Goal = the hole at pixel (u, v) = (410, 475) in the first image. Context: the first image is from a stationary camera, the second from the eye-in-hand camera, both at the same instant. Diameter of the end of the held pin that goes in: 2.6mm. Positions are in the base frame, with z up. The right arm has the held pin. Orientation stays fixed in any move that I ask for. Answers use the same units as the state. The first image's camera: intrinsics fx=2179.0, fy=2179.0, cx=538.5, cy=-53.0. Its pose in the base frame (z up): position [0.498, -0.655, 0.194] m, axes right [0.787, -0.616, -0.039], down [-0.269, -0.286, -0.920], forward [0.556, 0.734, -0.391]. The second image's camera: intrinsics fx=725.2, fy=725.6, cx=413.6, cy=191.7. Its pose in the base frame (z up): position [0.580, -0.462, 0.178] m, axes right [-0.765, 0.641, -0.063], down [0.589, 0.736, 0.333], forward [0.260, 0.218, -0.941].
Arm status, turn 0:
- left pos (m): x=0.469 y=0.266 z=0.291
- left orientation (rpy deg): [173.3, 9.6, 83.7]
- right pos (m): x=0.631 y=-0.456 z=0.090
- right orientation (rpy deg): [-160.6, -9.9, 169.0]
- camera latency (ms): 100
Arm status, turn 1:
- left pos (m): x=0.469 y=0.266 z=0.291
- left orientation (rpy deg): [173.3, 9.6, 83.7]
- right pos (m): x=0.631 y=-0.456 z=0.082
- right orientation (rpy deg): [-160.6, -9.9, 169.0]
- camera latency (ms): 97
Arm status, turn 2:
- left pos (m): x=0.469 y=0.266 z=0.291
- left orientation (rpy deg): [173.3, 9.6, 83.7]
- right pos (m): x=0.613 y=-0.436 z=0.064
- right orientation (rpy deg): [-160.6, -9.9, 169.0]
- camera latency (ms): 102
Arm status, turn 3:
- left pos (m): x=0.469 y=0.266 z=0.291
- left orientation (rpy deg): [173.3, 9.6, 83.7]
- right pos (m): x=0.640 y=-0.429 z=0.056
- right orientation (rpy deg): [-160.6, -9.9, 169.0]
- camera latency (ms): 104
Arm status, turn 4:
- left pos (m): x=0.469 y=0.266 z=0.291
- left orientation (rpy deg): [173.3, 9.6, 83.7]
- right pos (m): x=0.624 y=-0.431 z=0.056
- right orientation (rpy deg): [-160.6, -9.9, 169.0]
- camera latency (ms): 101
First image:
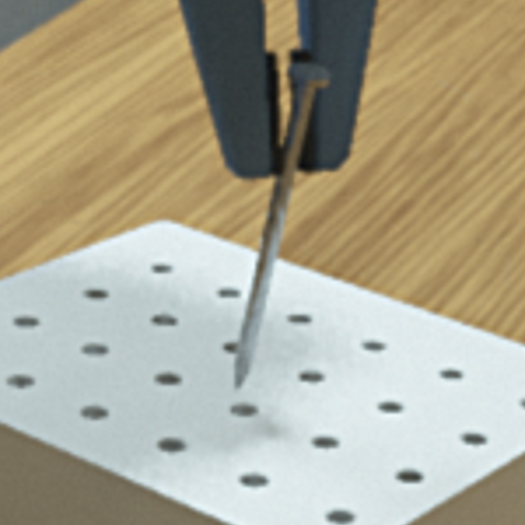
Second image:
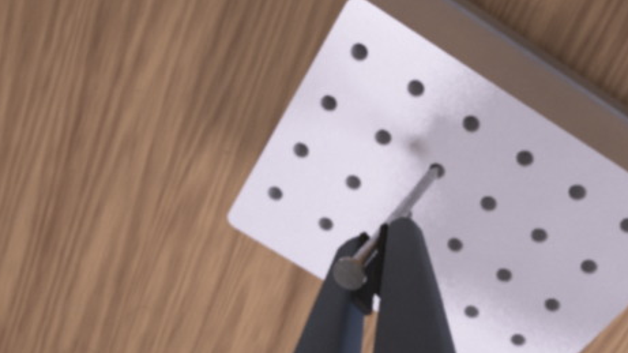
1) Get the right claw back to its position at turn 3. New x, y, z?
x=0.640 y=-0.429 z=0.056
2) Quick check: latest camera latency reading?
101 ms
